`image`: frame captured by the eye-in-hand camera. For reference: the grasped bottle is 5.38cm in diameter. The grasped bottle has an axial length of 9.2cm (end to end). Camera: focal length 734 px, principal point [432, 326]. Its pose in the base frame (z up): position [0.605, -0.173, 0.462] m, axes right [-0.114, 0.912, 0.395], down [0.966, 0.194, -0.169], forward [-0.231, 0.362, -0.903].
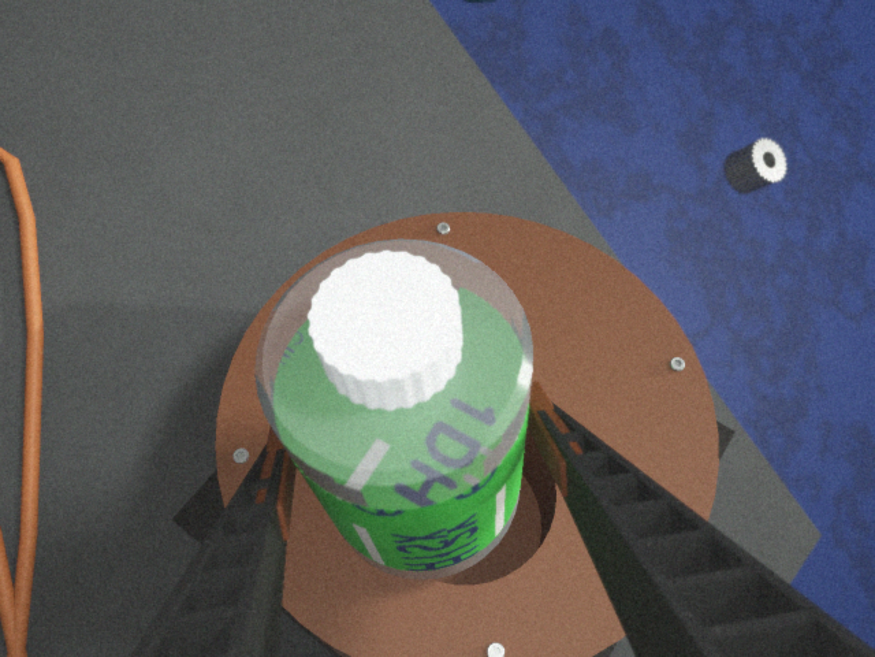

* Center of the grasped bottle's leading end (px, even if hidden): [424, 483]
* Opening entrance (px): [463, 488]
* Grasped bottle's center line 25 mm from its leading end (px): [416, 451]
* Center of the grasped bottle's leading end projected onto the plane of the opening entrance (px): [425, 494]
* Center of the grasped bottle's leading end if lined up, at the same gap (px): [464, 476]
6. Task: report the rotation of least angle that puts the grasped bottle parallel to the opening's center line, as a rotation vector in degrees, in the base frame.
[-3, 1, 0]
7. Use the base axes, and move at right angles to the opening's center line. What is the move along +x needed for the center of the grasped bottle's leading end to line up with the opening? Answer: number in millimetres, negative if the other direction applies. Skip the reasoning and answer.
-3.1
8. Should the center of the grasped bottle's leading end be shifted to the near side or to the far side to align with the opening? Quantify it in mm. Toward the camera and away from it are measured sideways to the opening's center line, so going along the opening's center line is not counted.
2.1 mm to the far side
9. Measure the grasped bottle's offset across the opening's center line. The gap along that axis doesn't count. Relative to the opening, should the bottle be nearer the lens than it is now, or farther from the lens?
Farther
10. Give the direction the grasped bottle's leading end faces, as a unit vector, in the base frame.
[0.29, 0.47, -0.83]
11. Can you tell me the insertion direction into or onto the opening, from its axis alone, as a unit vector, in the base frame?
[0.27, 0.42, -0.87]
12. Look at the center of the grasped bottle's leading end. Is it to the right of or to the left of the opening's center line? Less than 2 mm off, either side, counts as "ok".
Left
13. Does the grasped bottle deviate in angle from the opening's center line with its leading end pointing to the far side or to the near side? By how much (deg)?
1.3° to the near side
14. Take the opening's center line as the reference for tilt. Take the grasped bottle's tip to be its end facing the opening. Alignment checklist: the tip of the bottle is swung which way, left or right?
right
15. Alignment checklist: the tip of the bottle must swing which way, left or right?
left
